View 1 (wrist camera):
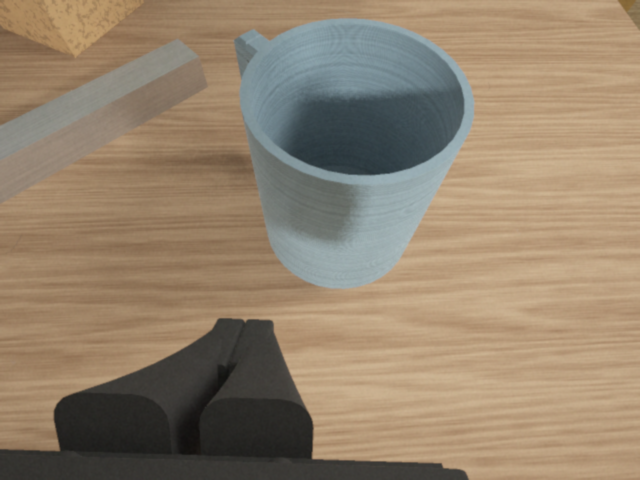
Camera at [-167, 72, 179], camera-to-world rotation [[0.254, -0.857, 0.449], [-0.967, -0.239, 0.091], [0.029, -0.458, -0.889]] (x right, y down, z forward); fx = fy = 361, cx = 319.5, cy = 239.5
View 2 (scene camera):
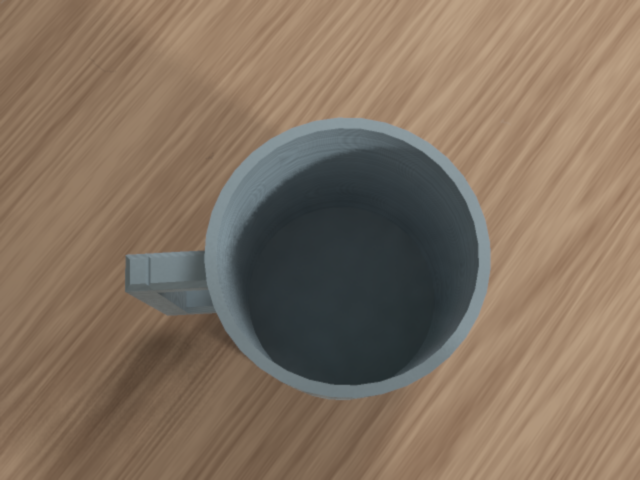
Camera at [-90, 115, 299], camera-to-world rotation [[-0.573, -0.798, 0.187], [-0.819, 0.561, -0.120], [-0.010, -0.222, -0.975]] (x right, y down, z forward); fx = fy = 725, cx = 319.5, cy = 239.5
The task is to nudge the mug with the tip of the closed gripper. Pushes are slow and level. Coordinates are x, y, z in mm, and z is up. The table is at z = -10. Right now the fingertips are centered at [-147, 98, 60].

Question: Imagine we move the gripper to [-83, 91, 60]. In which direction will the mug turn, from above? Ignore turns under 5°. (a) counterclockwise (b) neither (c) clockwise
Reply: b

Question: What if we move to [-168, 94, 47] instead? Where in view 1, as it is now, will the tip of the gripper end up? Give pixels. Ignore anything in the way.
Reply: [243, 410]

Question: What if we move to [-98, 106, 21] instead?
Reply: [277, 249]

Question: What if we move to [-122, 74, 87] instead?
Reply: [343, 250]

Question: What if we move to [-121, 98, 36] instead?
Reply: [276, 285]

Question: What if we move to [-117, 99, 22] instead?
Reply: [281, 288]

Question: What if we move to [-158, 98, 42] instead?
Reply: [243, 376]
